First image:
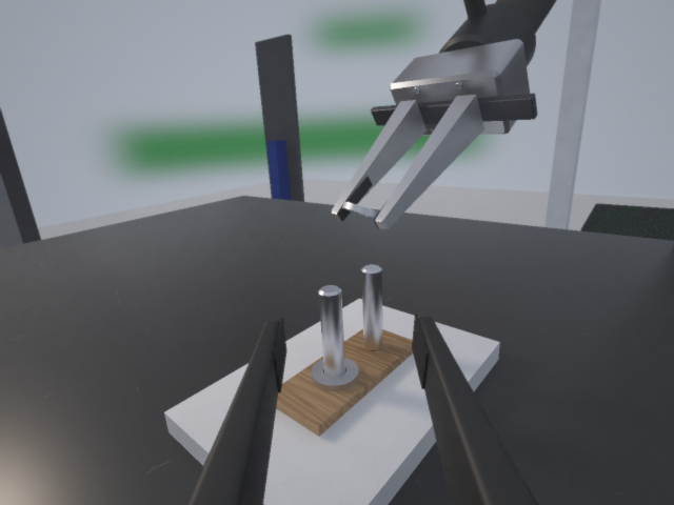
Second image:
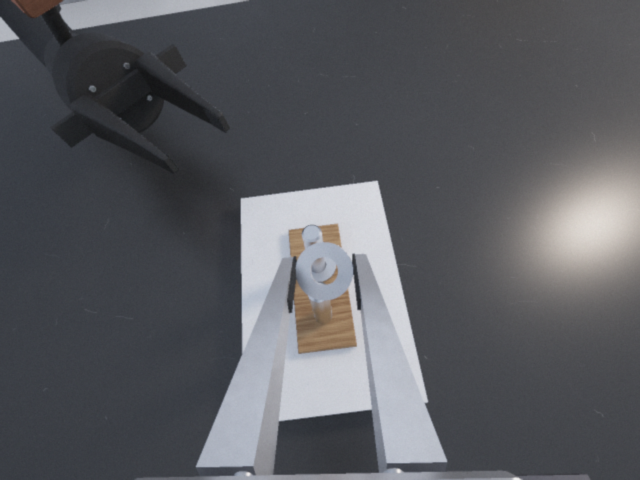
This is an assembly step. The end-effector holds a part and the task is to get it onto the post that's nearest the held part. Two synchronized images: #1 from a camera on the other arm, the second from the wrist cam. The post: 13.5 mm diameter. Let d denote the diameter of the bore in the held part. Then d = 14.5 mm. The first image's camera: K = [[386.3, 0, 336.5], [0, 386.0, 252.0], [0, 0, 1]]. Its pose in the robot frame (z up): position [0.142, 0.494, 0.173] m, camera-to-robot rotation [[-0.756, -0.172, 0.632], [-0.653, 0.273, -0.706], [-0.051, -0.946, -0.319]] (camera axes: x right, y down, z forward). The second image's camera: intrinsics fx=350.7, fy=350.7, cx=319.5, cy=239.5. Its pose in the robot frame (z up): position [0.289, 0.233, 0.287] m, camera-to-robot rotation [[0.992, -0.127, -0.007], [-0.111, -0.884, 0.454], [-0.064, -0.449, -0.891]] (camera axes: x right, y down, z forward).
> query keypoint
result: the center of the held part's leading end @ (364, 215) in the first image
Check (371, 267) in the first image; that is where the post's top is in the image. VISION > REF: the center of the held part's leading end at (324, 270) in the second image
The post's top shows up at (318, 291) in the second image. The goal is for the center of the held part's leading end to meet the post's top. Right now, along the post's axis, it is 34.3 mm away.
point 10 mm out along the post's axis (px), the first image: (371, 253)
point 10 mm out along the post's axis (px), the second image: (317, 285)
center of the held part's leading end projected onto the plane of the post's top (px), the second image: (327, 291)
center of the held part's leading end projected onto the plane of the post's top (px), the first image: (365, 265)

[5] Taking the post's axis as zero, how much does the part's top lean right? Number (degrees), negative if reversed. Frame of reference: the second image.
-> -8

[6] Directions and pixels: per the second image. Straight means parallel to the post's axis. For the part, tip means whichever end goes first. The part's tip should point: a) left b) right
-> a

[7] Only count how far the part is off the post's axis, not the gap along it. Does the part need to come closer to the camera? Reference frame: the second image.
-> No.

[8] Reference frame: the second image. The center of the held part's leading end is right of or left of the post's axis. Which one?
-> right

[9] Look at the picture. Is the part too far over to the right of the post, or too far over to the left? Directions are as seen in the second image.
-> right

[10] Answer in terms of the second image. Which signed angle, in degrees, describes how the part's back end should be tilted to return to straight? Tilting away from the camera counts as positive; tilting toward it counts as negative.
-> +24°

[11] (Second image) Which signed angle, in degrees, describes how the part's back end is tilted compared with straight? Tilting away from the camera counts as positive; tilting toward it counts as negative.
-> -24°
